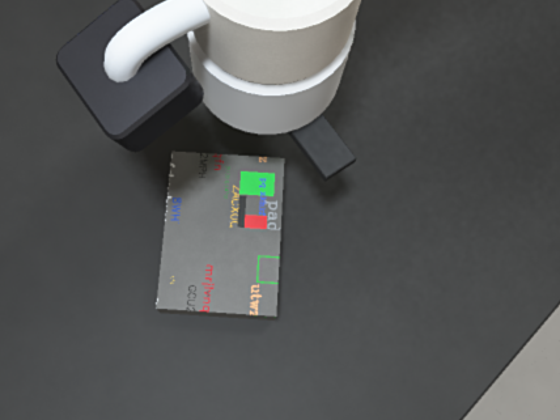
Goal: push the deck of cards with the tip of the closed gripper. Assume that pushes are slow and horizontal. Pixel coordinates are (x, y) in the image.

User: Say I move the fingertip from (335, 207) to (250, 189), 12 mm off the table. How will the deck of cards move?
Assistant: It slides, and turns counterclockwise by about 25° (seen from above).
